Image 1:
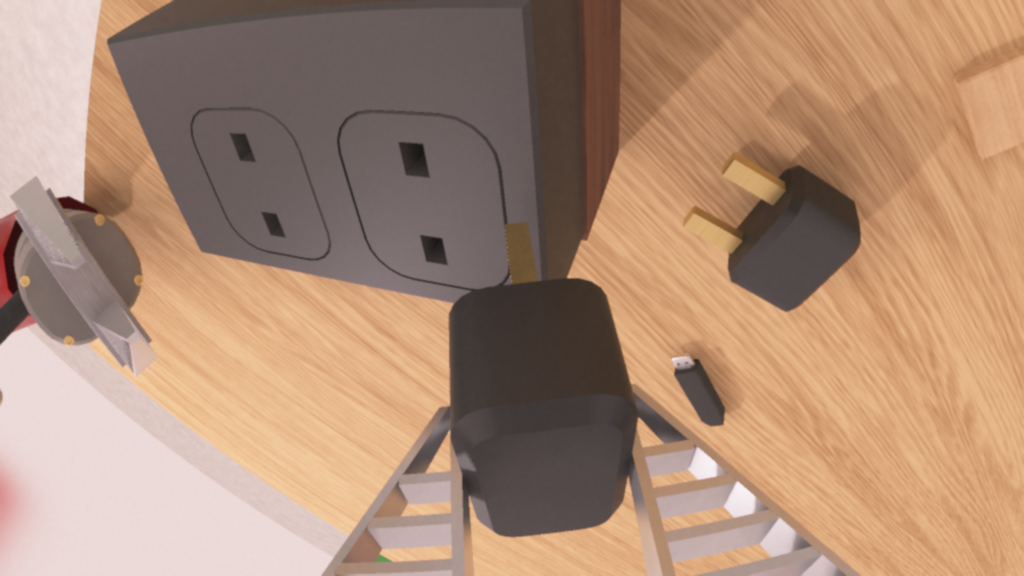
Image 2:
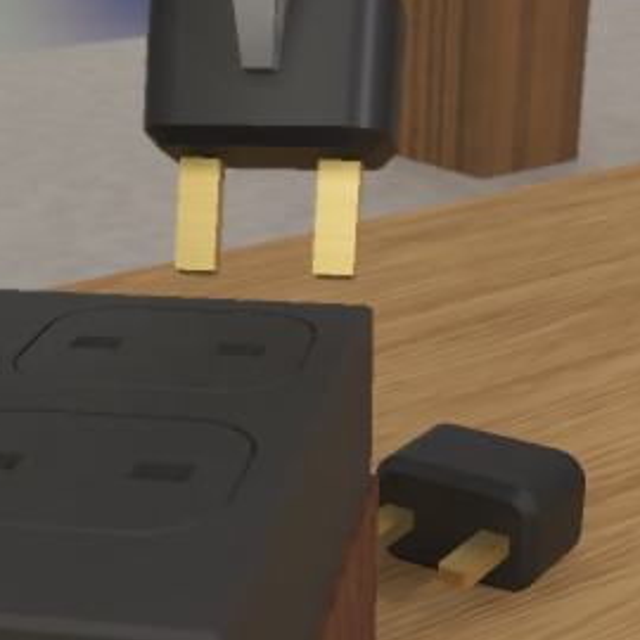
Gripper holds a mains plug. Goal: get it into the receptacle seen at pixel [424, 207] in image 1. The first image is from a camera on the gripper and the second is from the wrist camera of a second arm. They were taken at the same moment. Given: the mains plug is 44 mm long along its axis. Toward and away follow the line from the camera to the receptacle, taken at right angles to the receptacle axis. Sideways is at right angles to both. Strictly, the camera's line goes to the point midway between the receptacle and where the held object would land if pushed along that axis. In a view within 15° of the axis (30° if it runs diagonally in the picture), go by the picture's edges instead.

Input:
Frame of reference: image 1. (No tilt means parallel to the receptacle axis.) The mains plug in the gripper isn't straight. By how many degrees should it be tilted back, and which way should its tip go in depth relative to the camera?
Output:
12.4°, tip toward the camera
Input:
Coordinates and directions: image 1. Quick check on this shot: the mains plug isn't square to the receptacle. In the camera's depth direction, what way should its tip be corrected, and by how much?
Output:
Toward the camera, 12.4°
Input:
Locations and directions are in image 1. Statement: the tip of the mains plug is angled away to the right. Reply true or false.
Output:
false
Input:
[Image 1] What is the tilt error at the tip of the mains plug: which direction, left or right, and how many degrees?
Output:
Left, 20.1°
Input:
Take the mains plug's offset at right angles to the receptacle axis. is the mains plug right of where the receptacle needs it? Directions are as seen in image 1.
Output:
yes
